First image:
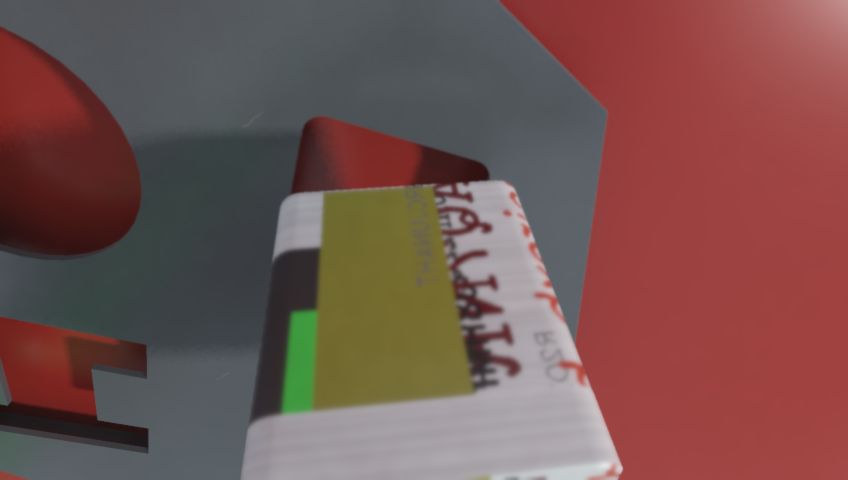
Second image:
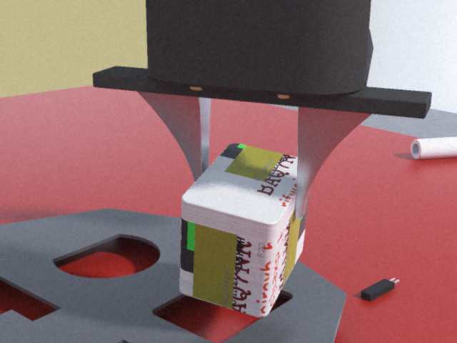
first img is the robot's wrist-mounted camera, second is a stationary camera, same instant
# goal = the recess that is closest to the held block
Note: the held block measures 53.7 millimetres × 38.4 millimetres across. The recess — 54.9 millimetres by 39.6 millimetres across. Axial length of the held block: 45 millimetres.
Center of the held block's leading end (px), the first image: [403, 291]
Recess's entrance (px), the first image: [371, 246]
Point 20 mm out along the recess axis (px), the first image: [362, 306]
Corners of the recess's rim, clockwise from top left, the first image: [305, 110], [496, 166], [417, 343], [268, 311]
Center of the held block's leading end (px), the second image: [243, 268]
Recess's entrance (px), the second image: [224, 303]
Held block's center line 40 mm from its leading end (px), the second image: [250, 188]
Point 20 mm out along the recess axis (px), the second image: [225, 261]
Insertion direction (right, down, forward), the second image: [-0.02, 0.95, 0.30]
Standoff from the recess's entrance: 0.0176 m
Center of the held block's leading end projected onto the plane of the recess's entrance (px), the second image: [242, 305]
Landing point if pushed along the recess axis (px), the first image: [405, 240]
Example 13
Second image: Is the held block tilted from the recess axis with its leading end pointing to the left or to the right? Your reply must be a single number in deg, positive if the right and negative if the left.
-2
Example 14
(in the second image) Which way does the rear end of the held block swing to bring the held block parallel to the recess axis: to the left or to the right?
Left
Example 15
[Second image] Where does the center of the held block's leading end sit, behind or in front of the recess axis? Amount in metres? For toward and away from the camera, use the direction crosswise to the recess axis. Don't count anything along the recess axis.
In front, 0.0012 m
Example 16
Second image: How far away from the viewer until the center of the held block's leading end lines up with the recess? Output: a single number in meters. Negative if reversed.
0.0012
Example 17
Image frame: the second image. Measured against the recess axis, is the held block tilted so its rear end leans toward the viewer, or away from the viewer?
Toward
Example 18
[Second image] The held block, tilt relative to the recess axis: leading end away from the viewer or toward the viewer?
Away
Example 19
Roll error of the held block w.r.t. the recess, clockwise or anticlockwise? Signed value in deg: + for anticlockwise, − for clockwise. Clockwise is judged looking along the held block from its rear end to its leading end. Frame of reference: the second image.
18
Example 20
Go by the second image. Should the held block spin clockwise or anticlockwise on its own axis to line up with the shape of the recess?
Clockwise
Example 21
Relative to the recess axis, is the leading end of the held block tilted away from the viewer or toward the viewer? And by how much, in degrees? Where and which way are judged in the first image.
Toward, 10°
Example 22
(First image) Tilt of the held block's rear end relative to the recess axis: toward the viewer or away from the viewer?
Away
